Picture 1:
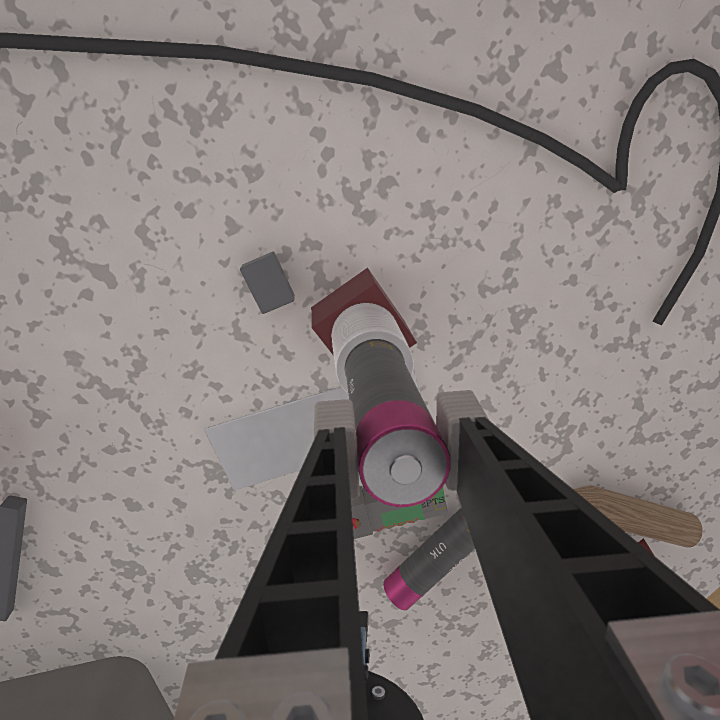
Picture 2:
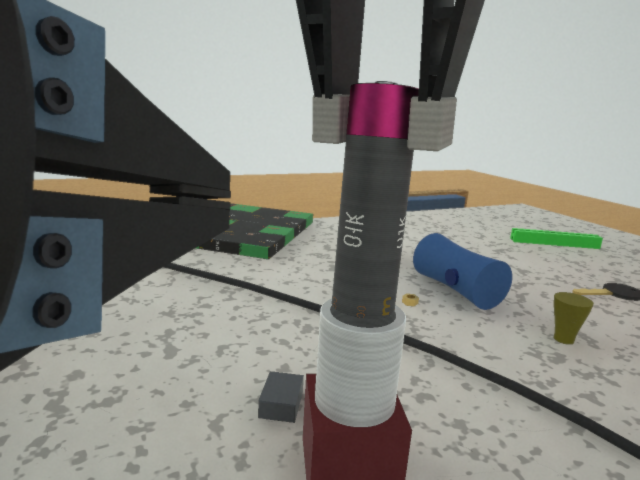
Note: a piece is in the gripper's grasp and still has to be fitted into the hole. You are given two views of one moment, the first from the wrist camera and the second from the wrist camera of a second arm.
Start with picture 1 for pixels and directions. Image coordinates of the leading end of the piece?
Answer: (374, 368)

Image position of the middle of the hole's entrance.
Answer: (375, 367)

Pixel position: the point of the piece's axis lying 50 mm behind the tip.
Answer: (393, 429)

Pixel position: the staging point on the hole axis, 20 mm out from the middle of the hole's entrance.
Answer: (382, 391)

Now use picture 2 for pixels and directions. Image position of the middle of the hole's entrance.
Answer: (363, 311)

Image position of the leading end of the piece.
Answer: (362, 307)

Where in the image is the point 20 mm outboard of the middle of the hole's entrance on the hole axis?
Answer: (368, 255)

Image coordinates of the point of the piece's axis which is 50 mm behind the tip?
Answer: (378, 154)

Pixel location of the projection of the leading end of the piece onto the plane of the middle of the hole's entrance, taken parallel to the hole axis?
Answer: (362, 311)

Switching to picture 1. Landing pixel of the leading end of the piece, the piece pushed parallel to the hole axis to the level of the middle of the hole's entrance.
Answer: (374, 367)

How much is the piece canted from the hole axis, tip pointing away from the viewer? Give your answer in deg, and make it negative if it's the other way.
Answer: 5.0

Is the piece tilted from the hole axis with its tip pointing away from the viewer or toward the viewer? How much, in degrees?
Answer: Away, 5.0°

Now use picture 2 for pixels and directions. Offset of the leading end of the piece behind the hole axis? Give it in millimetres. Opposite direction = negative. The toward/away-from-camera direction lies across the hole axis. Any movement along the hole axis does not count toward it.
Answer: 0
